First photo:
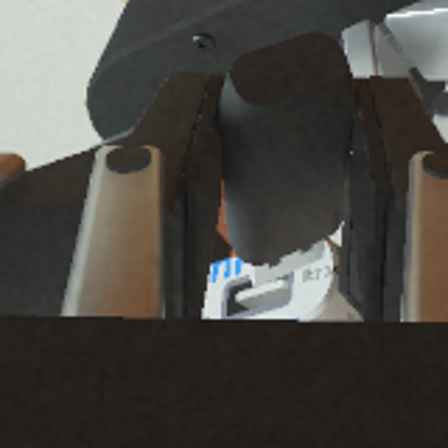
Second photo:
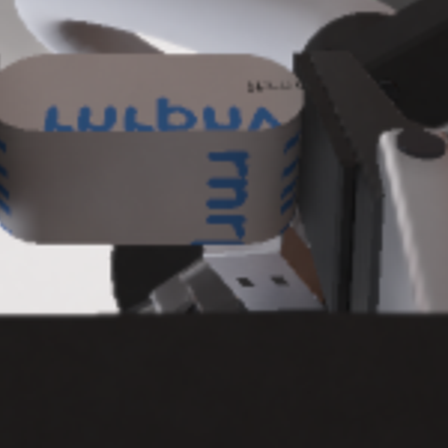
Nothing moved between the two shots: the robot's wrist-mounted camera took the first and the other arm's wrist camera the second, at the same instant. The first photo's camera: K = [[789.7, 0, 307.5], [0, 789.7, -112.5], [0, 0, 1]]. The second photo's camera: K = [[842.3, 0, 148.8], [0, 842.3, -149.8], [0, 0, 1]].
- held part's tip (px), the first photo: (284, 260)
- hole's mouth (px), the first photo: (256, 293)
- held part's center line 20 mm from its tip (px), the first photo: (286, 194)
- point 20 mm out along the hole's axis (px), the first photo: (183, 240)
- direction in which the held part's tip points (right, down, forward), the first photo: [-0.03, 0.78, 0.63]
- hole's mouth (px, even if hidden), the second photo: (167, 198)
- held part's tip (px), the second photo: (242, 237)
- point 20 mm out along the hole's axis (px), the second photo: (165, 318)
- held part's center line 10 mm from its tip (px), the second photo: (283, 285)
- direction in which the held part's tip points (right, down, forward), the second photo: [-0.57, -0.77, -0.31]
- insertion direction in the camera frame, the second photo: [0.00, -0.94, -0.33]
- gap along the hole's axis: 6.2 mm
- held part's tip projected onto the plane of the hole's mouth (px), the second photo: (244, 198)
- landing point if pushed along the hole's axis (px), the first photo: (305, 277)
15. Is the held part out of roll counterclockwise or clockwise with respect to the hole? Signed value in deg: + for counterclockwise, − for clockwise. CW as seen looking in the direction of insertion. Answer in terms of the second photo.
25
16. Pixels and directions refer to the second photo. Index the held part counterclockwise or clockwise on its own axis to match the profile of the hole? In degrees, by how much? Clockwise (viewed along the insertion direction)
25° clockwise
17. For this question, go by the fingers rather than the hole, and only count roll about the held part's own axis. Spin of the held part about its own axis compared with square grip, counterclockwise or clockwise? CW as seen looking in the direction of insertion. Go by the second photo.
counterclockwise
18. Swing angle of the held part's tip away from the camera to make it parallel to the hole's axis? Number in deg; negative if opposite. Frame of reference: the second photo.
6
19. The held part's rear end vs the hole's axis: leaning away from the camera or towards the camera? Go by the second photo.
away
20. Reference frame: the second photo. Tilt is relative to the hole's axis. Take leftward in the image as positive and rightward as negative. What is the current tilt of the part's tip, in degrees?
34°
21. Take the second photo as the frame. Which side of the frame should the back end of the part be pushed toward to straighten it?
Left
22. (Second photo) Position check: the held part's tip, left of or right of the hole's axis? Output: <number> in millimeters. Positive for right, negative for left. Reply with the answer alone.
9.7
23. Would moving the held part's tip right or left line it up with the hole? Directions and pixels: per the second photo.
left
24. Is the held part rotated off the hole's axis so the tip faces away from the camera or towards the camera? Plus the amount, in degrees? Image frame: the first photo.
29° away
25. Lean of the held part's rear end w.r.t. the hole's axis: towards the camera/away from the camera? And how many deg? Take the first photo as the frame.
29° towards
